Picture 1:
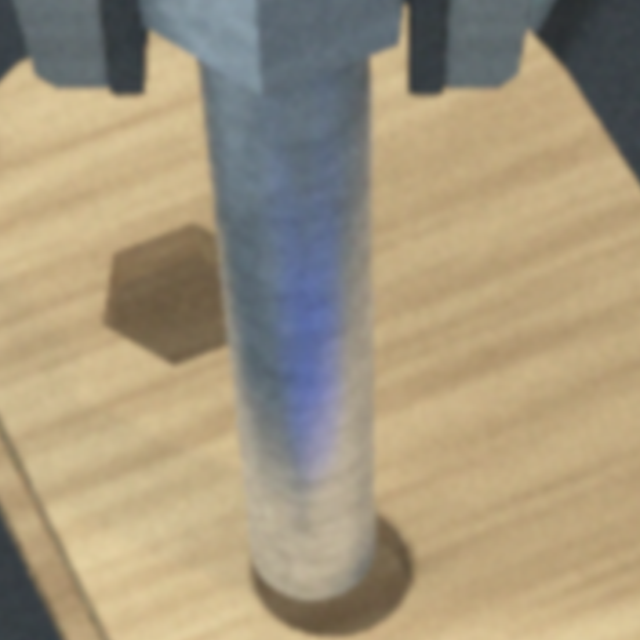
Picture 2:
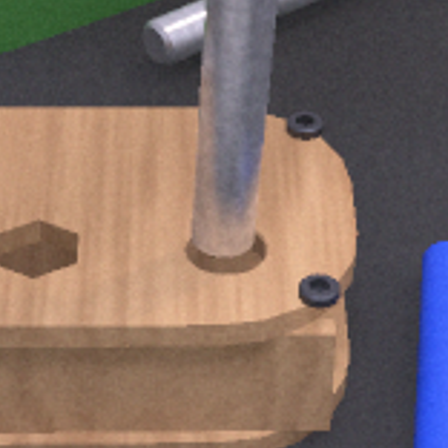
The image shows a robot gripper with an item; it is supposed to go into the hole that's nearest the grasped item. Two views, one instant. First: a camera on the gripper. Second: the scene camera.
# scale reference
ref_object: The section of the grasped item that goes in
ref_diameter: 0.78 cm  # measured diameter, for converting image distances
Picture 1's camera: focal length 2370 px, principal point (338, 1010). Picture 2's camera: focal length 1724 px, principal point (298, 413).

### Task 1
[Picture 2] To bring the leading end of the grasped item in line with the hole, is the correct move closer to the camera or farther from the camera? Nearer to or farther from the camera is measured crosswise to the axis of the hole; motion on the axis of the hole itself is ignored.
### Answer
Farther
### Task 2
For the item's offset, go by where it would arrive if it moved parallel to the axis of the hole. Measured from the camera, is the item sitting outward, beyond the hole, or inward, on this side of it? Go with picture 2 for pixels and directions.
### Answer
Inward
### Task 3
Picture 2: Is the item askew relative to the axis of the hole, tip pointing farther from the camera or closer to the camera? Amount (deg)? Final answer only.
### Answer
Farther, 2 degrees
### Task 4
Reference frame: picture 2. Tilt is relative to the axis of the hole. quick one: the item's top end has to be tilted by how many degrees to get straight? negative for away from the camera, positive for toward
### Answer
-2°
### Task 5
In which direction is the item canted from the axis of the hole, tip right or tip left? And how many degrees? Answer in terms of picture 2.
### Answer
Left, 4 degrees
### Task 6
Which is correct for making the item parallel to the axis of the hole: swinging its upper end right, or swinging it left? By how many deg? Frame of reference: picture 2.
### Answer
Left, 4 degrees
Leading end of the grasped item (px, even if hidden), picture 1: (313, 549)
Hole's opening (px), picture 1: (332, 565)
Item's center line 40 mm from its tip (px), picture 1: (288, 130)
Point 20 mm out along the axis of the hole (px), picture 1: (327, 368)
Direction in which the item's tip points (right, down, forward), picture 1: [0.02, 0.30, 0.95]
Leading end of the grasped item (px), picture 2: (222, 241)
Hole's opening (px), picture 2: (226, 248)
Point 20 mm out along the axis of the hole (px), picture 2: (226, 111)
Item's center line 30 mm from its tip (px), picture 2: (239, 32)
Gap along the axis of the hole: 2 mm
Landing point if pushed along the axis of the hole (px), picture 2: (222, 253)
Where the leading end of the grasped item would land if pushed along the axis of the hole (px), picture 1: (314, 565)
